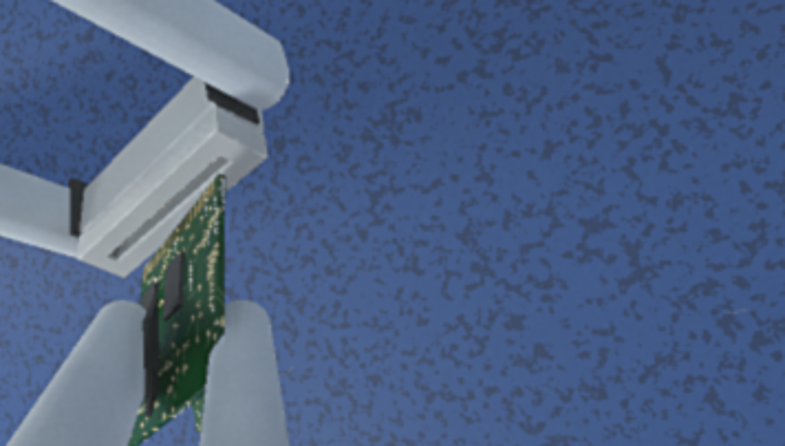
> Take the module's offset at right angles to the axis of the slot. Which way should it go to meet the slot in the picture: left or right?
Left
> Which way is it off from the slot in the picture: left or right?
Right
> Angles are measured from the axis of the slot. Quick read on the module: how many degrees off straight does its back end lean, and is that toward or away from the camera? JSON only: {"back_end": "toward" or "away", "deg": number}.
{"back_end": "away", "deg": 5}
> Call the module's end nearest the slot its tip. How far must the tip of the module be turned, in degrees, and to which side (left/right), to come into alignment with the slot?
3 degrees, left
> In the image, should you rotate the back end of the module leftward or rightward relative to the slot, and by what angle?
Rightward, 3°
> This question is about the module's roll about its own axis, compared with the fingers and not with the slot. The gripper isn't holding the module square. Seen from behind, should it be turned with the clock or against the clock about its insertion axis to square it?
It should be turned against the clock.
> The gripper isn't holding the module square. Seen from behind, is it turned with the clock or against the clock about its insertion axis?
It's turned with the clock.
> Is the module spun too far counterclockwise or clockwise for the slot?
Counterclockwise
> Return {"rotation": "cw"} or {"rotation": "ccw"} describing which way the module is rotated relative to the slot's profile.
{"rotation": "ccw"}
